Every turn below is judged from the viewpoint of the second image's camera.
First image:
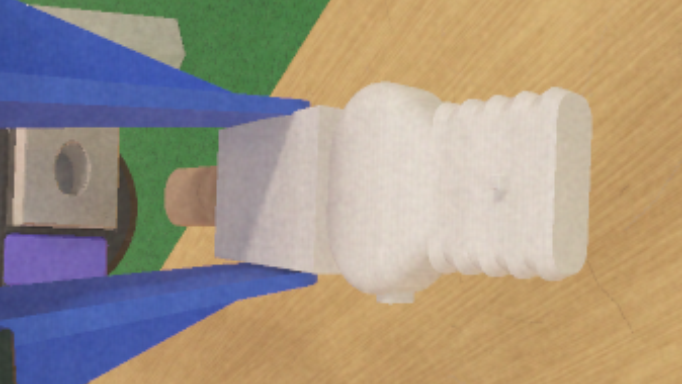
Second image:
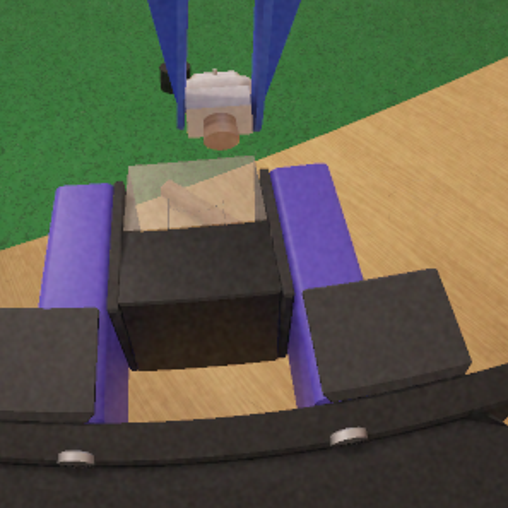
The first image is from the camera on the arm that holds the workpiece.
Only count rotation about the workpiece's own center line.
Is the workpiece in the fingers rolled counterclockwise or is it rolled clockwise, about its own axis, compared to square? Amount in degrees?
counterclockwise, 6°
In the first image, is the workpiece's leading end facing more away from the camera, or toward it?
away
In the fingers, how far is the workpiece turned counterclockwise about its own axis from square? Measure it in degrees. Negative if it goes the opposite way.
6
